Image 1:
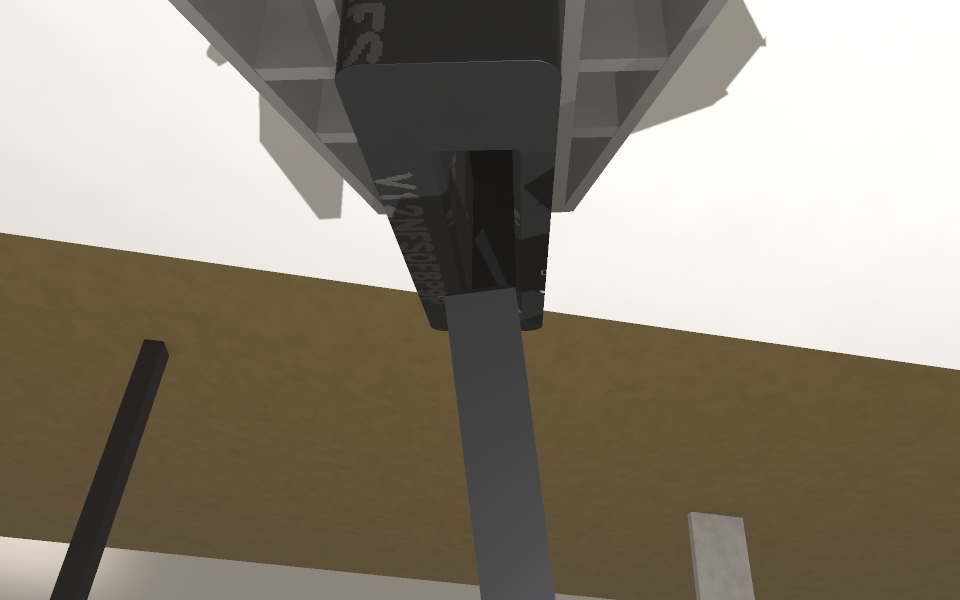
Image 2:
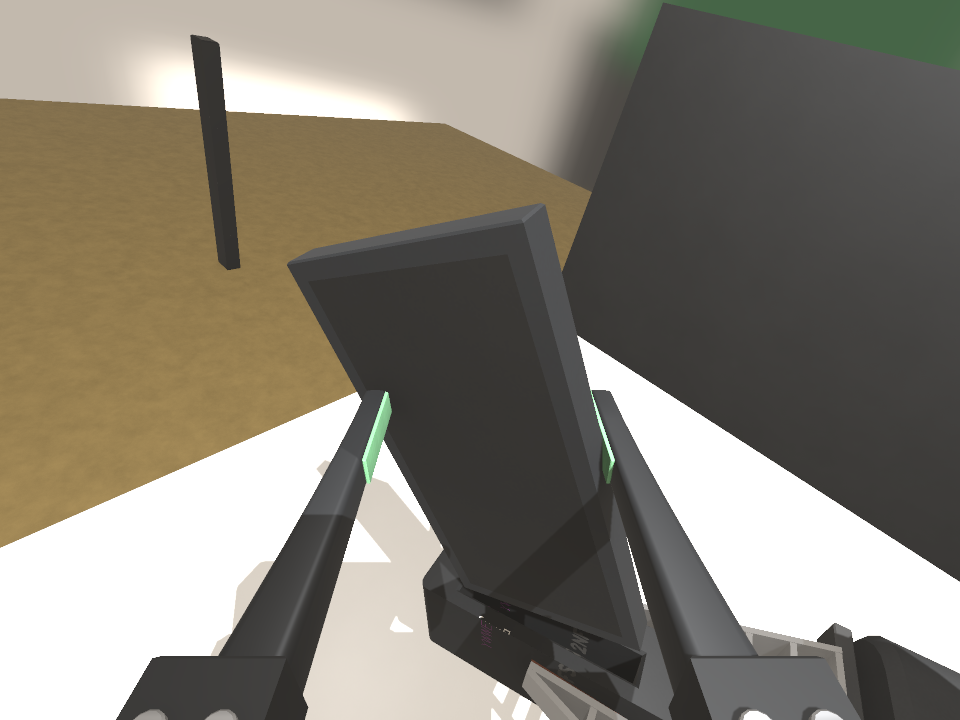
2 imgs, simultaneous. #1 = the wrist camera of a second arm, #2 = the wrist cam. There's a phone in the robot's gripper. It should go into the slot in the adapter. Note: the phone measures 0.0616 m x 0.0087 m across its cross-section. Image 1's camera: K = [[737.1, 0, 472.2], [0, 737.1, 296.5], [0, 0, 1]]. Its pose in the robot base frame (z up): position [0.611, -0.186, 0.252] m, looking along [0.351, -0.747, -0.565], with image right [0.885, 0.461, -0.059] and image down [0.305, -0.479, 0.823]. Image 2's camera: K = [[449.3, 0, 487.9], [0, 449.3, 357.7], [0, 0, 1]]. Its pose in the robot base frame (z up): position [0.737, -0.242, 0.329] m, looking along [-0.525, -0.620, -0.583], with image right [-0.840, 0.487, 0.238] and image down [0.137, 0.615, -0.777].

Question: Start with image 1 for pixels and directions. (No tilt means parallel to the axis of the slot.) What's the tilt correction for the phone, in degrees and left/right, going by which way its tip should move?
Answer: 7.7° right
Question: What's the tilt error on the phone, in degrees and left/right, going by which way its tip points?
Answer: 7.7° left
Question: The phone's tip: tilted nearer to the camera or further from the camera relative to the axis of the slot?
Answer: nearer
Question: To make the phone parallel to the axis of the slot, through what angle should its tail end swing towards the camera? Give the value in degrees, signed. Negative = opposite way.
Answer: 15.8
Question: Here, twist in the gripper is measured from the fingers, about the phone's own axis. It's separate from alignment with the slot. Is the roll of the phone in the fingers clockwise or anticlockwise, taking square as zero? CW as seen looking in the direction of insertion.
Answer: clockwise
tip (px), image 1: [485, 302]
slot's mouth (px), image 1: [486, 251]
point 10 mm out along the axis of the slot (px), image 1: [486, 308]
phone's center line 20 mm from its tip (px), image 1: [500, 425]
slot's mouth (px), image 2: [545, 619]
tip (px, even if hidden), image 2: [547, 603]
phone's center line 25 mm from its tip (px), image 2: [527, 556]
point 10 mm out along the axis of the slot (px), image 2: [547, 602]
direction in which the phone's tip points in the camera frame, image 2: [0.30, 0.83, 0.47]
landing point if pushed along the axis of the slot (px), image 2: [545, 619]
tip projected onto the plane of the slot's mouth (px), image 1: [485, 251]
